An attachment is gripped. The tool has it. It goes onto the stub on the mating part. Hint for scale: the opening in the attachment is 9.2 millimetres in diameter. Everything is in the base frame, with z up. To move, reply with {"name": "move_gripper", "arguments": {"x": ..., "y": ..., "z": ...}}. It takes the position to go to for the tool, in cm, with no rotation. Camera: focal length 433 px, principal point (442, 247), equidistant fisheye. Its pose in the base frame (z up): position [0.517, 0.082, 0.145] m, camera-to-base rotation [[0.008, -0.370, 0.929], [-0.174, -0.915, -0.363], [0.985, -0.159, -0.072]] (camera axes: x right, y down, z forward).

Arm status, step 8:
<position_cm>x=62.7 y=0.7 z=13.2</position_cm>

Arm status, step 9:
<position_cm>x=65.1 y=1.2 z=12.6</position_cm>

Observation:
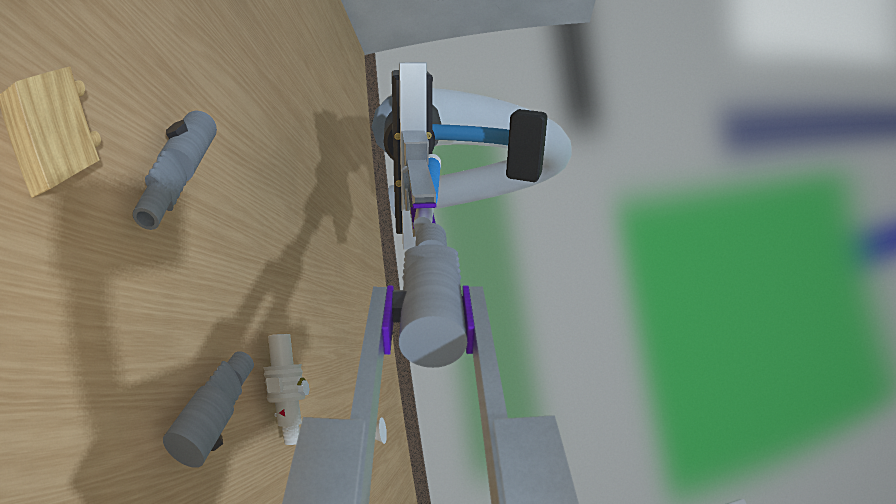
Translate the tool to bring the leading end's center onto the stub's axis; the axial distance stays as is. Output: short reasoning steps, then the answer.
Now at x=65.1 y=1.2 z=12.6
Move by x=0.0 y=0.3 z=-0.4
x: 65.1 + 0.0 = 65.1
y: 1.2 + 0.3 = 1.5
z: 12.6 - 0.4 = 12.2
Final answer: {"name": "move_gripper", "arguments": {"x": 65.1, "y": 1.5, "z": 12.2}}
